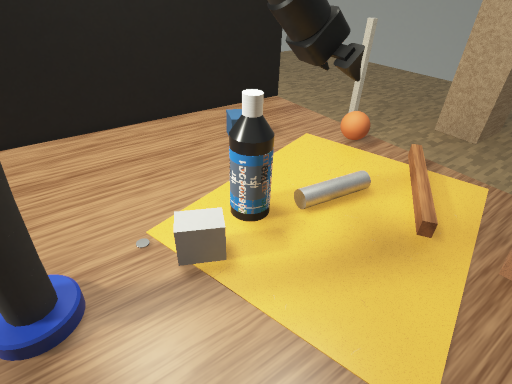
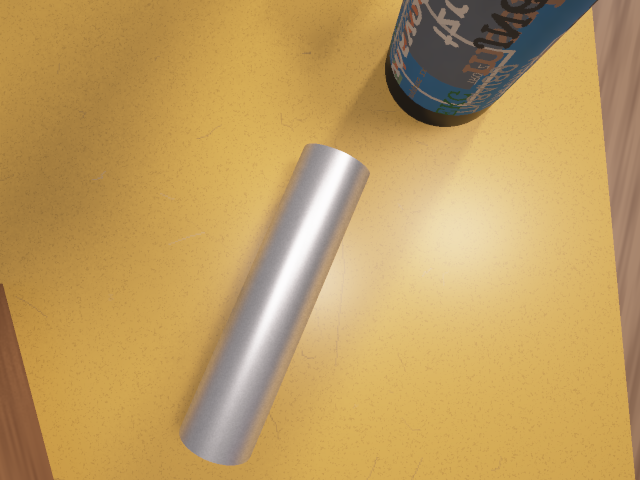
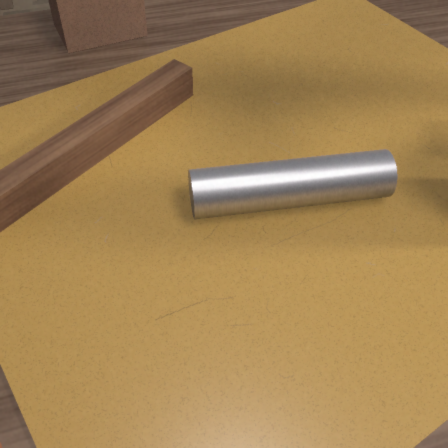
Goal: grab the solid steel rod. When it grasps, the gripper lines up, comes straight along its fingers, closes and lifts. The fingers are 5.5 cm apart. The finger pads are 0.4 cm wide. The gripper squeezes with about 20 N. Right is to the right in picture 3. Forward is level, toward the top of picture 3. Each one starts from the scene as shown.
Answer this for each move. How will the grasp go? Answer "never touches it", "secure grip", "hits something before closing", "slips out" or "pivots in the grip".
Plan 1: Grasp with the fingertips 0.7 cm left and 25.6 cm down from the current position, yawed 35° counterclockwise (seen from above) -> hits something before closing
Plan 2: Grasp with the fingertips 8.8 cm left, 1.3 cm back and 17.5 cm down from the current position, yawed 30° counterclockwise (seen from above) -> slips out
